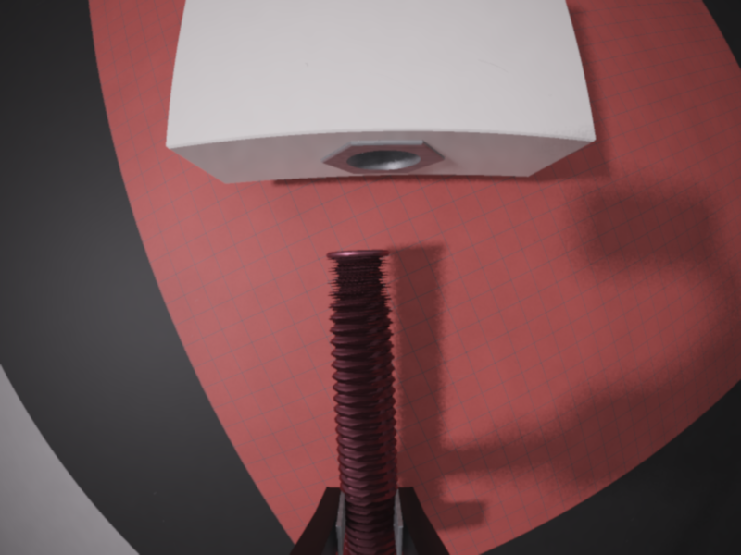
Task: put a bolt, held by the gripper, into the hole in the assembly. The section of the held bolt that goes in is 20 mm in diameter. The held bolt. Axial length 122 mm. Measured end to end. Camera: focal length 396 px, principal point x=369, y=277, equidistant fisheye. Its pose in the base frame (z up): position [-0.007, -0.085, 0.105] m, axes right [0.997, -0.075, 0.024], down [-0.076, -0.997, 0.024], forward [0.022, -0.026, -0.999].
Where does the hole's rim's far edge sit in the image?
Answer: x=382, y=169

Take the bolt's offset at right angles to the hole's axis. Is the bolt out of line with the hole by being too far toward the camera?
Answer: No

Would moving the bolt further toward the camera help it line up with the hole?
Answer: Yes

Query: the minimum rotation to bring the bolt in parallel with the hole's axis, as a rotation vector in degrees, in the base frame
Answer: [0, 0, 0]

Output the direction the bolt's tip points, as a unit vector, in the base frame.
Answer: [0.03, 1.00, 0.00]

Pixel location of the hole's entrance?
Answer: x=383, y=160

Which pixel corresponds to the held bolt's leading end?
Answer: x=357, y=251

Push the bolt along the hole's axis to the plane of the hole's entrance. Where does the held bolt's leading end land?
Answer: x=355, y=171

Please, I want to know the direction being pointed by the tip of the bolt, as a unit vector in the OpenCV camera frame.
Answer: [-0.04, -1.00, -0.03]

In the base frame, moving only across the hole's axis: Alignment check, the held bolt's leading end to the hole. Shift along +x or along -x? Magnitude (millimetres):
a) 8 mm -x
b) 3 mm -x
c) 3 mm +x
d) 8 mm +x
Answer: d

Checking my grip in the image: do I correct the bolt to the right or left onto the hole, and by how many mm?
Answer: Right, 8 mm

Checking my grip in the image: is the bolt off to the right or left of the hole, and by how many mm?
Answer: Left, 8 mm

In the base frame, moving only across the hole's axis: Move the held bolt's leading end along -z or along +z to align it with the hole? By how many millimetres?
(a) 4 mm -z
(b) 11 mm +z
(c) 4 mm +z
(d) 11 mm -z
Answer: b

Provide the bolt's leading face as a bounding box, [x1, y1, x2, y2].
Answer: [328, 249, 387, 253]

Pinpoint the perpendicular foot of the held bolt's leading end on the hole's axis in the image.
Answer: x=386, y=248

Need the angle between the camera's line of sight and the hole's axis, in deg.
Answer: 75°

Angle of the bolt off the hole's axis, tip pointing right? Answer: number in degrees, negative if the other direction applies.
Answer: 0

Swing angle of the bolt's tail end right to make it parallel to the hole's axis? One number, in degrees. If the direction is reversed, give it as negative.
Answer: 0

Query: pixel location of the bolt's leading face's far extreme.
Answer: x=358, y=252

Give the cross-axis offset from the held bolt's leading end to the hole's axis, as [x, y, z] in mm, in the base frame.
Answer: [8.0, -0.3, 11.4]
